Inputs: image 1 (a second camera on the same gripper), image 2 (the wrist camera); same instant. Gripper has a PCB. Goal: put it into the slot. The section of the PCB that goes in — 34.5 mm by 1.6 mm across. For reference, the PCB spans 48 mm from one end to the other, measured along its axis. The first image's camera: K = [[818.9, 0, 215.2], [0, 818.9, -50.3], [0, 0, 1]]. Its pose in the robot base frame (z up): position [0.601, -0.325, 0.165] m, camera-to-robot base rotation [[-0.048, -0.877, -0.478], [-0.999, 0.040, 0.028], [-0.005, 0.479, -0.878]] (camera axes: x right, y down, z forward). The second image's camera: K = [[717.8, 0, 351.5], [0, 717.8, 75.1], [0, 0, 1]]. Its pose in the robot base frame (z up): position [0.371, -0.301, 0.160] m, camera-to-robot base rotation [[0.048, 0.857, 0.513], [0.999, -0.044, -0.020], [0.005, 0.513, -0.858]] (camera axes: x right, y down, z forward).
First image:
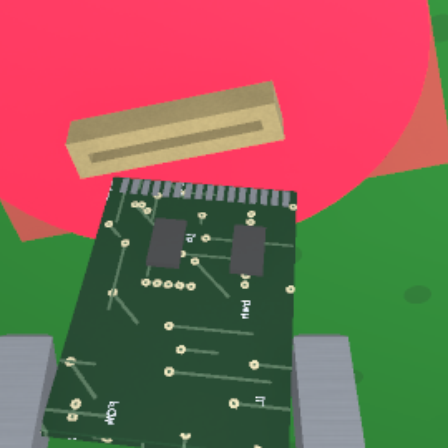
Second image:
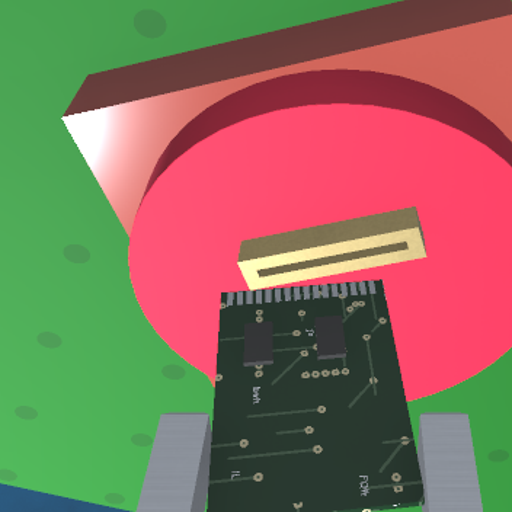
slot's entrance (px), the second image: [331, 259]
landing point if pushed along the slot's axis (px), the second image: [305, 254]
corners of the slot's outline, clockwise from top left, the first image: [87, 154], [260, 120], [263, 129], [91, 163]
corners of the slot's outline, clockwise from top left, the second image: [256, 270], [406, 241], [408, 249], [259, 277]
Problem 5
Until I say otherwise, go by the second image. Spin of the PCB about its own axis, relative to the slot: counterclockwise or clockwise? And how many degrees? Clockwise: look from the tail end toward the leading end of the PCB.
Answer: 14.5° clockwise
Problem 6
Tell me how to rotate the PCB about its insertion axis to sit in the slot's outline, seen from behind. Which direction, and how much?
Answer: Counterclockwise, 14.5 degrees
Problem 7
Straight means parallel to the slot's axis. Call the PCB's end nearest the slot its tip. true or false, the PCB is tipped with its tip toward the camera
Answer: false
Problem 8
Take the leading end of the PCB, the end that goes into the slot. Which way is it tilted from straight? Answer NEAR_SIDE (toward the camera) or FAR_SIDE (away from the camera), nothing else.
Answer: FAR_SIDE
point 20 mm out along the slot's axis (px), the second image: [329, 331]
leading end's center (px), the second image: [302, 287]
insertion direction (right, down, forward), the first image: [0.01, -0.48, 0.88]
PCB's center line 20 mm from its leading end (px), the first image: [190, 275]
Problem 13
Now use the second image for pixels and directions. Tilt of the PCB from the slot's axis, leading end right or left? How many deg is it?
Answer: 5.9° left
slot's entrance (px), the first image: [174, 142]
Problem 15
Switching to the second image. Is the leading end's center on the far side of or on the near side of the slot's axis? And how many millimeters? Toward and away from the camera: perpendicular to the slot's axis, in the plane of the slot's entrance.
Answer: 1.5 mm to the near side
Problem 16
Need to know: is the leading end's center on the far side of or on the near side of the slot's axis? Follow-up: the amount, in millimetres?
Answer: 1.5 mm to the near side
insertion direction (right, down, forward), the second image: [-0.01, -0.51, 0.86]
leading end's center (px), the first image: [204, 186]
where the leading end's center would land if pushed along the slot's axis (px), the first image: [205, 149]
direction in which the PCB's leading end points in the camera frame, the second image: [-0.11, -0.49, 0.87]
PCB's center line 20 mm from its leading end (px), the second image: [307, 365]
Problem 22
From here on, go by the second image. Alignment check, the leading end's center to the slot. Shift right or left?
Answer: right
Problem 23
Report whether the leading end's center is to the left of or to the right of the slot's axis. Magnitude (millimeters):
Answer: 6.1 mm left
